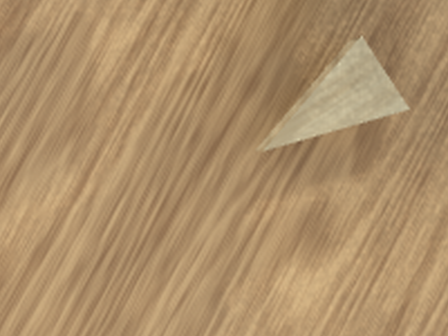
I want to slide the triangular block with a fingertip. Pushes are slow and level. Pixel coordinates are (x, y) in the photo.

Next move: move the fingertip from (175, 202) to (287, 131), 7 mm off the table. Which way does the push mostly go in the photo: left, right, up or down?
right

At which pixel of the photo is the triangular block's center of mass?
(338, 99)

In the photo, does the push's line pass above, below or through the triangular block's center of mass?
Through it

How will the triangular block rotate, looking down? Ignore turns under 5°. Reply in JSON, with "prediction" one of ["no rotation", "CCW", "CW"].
{"prediction": "no rotation"}
